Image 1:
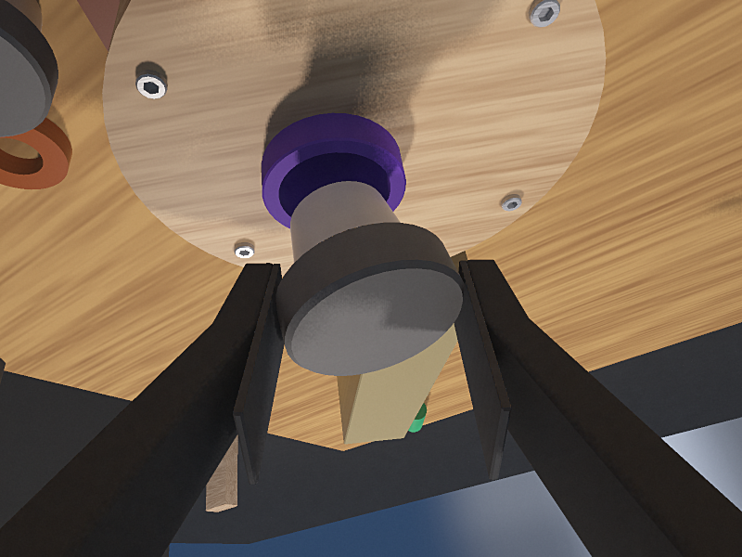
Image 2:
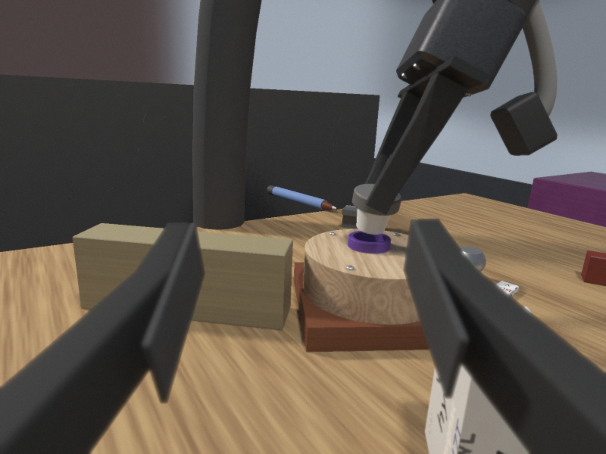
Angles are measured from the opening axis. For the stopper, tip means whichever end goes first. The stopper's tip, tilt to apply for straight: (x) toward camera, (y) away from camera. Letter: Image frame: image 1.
x
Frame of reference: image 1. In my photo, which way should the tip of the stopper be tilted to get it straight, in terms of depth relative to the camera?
Toward the camera
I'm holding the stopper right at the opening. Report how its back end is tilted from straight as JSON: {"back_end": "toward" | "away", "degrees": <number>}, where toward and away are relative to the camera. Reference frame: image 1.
{"back_end": "toward", "degrees": 5}
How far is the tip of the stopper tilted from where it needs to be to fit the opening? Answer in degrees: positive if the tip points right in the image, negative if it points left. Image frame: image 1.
-10°
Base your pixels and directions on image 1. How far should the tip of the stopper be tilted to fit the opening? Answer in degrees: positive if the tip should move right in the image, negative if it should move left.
+10°
